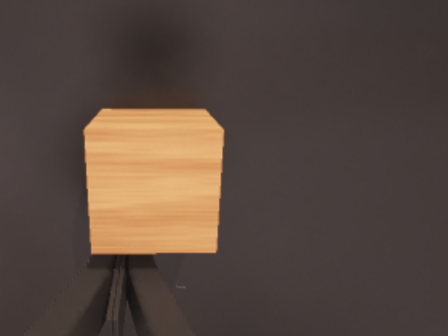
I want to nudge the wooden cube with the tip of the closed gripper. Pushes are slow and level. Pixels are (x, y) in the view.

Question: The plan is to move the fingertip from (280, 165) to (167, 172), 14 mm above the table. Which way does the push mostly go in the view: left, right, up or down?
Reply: left

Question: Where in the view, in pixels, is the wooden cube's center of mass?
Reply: (154, 174)

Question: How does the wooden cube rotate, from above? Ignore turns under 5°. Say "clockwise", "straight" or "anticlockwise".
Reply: straight
